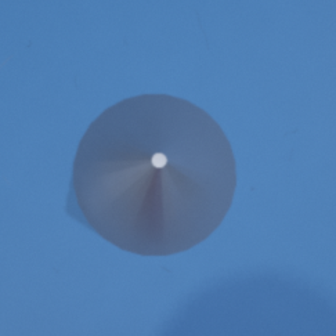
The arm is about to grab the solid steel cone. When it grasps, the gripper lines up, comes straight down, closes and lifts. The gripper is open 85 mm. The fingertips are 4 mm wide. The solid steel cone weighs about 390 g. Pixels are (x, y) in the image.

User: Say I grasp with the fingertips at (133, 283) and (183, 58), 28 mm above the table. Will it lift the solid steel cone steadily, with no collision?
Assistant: No
